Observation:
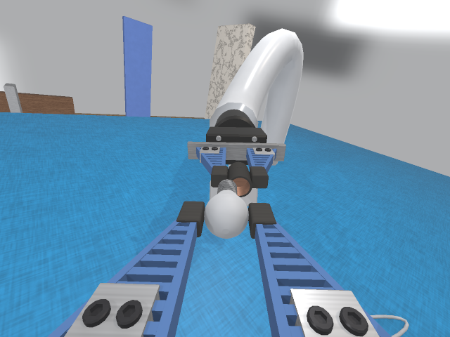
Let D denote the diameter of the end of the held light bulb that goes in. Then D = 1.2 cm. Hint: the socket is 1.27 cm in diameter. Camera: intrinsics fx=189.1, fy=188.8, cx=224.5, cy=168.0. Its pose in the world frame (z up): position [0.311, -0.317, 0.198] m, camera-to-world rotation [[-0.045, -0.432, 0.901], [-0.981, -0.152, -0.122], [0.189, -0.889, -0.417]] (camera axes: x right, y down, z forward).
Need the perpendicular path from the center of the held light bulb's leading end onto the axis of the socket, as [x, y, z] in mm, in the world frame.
[-0.5, -7.6, 1.4]
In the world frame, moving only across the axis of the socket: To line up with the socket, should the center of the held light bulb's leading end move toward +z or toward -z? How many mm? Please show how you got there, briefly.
Move to the right ≈ 7.7 mm, along [-0.06, -0.97, 0.25]
Move further from the camera ≈ 0.5 mm, along [-0.05, -0.24, -0.97]
z: 7.7 × 0.25 + 0.5 × -0.97 = 1.4 mm
Answer: 1.4 mm +z
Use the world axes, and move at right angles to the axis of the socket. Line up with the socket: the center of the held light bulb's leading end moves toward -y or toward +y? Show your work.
Move to the right ≈ 7.7 mm, along [-0.06, -0.97, 0.25]
Move further from the camera ≈ 0.5 mm, along [-0.05, -0.24, -0.97]
y: 7.7 × -0.97 + 0.5 × -0.24 = -7.6 mm
Answer: -y
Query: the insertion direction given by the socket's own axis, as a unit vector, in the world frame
[1.00, -0.07, -0.04]
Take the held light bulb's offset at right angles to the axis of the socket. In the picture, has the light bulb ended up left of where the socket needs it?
Yes
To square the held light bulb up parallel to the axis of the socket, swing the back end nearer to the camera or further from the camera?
Nearer
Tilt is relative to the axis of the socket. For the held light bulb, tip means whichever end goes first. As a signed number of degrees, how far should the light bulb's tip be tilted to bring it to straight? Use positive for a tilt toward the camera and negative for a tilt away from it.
-4°
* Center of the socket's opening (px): (239, 187)
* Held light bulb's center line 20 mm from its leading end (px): (226, 207)
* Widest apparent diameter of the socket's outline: 20 px
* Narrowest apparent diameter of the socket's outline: 18 px
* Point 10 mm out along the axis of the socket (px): (240, 195)
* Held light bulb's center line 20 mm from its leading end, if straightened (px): (227, 205)
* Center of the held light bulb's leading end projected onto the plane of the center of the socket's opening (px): (227, 186)
